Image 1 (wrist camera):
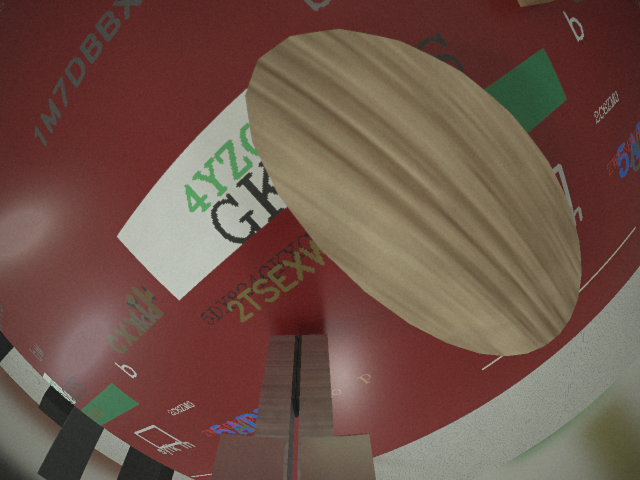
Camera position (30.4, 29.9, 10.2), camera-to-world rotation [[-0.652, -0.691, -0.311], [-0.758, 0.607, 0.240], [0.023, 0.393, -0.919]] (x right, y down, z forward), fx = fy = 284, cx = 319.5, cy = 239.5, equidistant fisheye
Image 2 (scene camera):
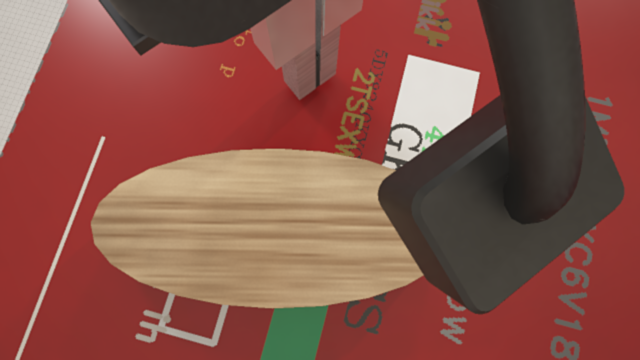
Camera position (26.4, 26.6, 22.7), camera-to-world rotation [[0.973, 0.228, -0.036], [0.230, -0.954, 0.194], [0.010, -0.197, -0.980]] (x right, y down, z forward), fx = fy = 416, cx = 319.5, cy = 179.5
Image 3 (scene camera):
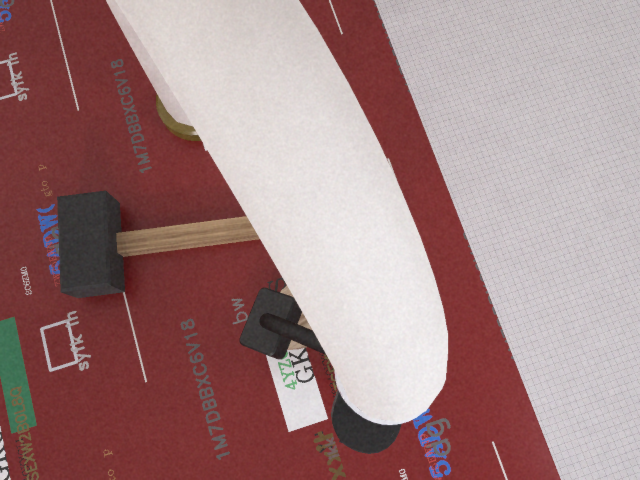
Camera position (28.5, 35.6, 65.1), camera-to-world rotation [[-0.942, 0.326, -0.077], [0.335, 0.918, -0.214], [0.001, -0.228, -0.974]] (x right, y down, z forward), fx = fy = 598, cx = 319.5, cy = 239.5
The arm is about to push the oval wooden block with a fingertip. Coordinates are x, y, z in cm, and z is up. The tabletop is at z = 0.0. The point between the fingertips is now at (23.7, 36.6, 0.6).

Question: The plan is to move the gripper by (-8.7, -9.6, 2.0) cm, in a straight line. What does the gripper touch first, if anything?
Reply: The oval wooden block

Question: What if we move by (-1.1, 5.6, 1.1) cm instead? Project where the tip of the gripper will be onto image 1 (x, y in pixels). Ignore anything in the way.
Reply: (239, 412)
